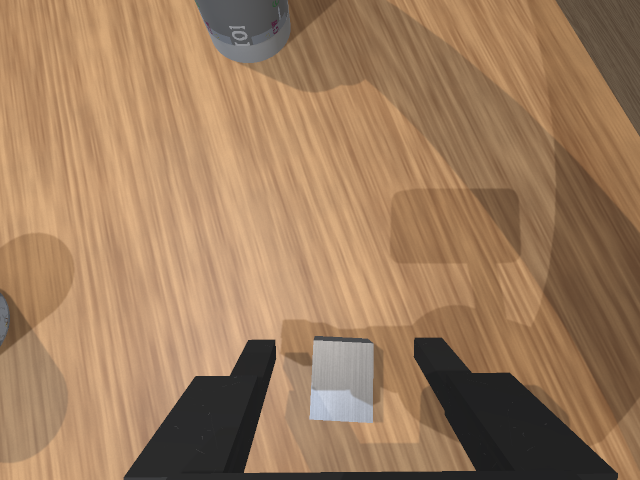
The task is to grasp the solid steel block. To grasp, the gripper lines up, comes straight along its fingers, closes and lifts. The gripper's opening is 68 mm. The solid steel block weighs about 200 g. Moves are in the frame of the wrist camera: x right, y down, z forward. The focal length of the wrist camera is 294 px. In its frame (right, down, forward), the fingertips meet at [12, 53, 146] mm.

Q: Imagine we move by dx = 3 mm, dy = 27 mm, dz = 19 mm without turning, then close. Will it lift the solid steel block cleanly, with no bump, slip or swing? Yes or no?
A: Yes
